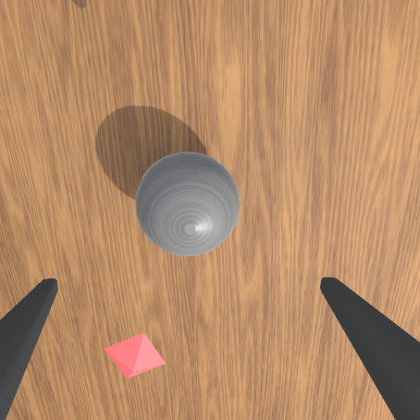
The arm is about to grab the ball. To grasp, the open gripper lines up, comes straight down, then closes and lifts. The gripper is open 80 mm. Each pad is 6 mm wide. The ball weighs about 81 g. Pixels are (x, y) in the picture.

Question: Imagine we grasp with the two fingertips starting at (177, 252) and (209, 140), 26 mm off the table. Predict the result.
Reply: It's held firmly, and lifts cleanly.
